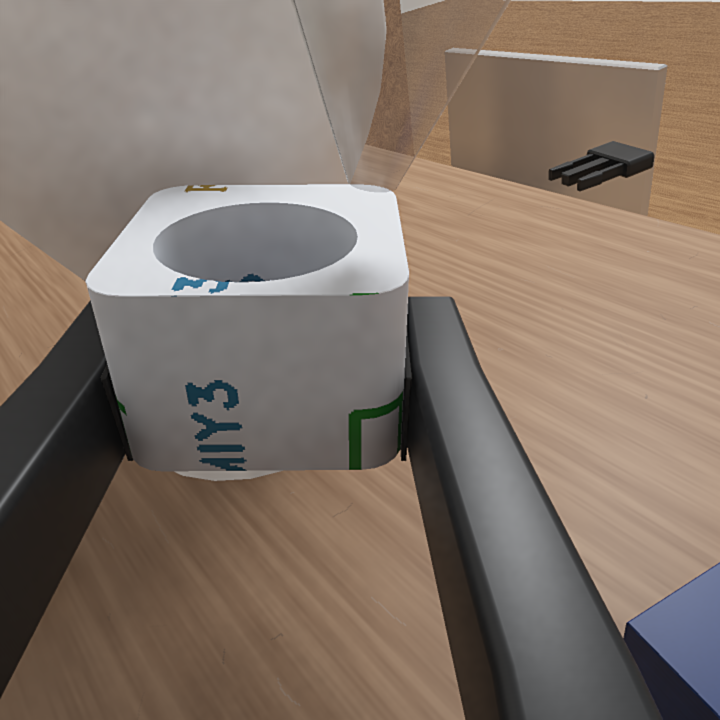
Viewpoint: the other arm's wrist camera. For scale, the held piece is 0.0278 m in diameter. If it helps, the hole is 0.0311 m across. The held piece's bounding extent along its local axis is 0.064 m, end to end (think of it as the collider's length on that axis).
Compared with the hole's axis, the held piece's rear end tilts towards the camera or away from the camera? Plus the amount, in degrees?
Towards, 1.4 degrees
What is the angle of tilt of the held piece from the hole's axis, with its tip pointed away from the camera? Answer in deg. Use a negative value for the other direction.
1.4
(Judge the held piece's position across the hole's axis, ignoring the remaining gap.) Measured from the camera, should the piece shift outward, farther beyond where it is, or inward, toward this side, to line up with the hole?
Outward
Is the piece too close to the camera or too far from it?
Too close
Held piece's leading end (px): (372, 183)
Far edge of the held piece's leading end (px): (370, 175)
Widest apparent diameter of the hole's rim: 204 px
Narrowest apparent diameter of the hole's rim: 79 px
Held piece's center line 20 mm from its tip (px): (392, 21)
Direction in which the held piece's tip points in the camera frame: [-0.11, 0.82, 0.56]
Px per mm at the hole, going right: 6.5
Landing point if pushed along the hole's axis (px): (371, 251)
